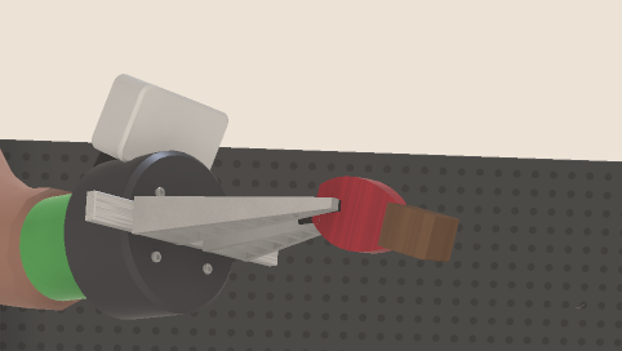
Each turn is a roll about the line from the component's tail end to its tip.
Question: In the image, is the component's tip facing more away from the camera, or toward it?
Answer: toward
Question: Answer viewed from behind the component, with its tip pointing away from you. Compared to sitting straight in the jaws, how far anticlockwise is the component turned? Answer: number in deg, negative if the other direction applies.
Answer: -6
